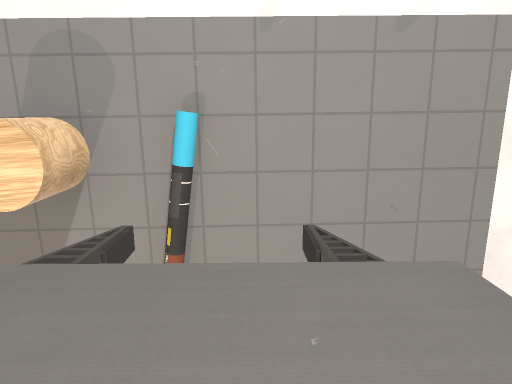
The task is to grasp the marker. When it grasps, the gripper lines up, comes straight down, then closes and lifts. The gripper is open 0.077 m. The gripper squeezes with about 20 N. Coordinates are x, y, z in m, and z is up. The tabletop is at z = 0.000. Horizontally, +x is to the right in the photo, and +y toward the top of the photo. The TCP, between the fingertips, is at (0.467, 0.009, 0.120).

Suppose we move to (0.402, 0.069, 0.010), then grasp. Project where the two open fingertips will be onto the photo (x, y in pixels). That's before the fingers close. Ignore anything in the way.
(85, 108) and (191, 108)

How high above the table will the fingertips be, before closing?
0.010 m

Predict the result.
A finger hits the marker on the way in.
